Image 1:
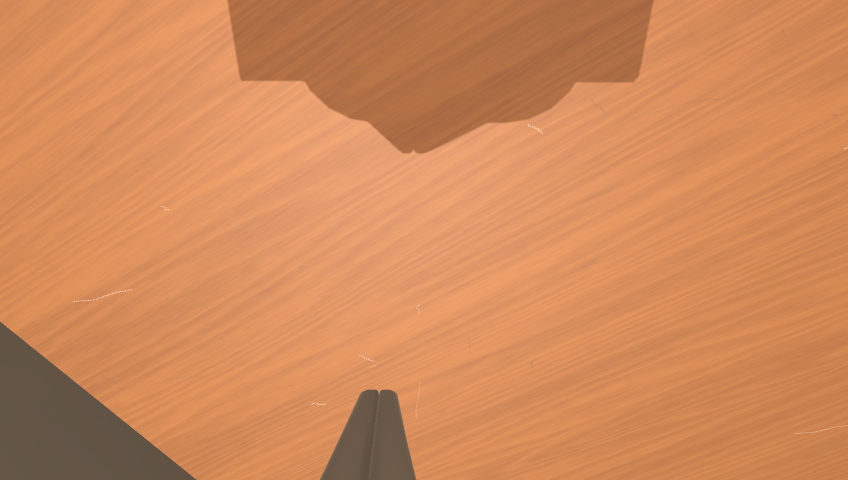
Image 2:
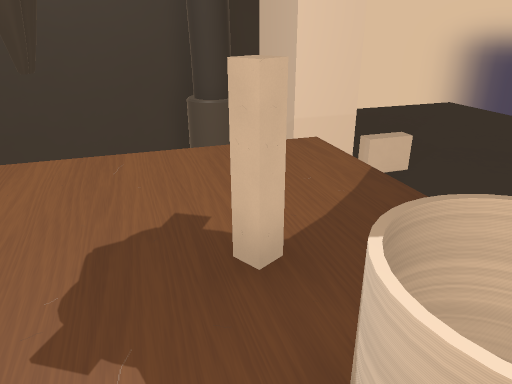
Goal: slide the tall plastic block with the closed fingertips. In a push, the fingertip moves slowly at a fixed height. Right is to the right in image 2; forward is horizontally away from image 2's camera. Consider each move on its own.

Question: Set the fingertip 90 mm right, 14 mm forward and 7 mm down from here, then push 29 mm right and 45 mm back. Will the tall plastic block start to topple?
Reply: Yes.

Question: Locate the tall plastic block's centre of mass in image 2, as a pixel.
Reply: (258, 166)

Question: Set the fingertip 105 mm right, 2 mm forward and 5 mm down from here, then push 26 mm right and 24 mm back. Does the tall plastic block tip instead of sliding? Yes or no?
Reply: Yes

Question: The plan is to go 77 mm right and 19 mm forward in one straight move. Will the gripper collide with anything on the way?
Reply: No
